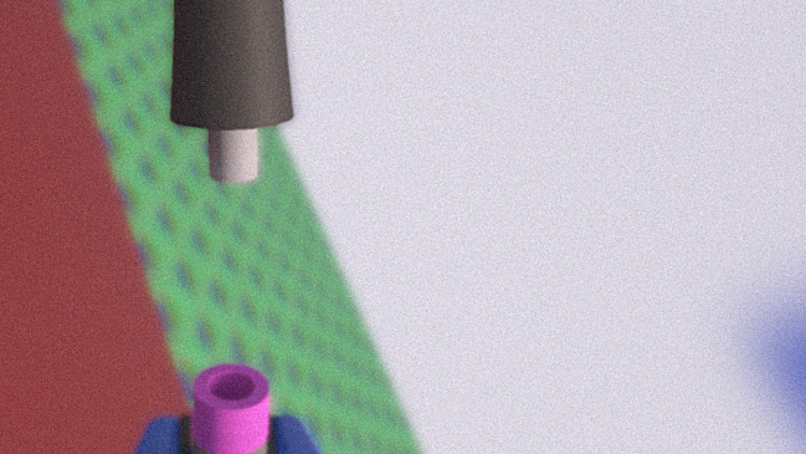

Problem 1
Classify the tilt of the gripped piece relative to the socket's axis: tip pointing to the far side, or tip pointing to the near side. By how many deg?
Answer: near side, 8°

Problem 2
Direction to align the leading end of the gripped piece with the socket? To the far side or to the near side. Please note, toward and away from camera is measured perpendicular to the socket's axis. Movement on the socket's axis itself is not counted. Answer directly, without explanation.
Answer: far side

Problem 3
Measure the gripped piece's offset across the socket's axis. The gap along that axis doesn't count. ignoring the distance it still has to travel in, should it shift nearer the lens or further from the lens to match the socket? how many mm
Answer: further from the lens, 2.8 mm

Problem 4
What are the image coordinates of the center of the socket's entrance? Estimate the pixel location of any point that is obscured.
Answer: (231, 385)

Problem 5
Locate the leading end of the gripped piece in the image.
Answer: (233, 176)

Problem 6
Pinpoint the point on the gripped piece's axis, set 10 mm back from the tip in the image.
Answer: (230, 58)

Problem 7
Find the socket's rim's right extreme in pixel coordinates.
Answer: (254, 386)

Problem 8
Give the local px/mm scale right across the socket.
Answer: 9.5

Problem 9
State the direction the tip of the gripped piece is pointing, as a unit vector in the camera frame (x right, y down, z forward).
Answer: [0.02, 0.92, 0.40]

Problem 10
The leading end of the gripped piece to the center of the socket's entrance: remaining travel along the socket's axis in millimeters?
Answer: 24.9 mm

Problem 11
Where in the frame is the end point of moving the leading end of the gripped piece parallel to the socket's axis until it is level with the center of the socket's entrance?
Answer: (225, 401)
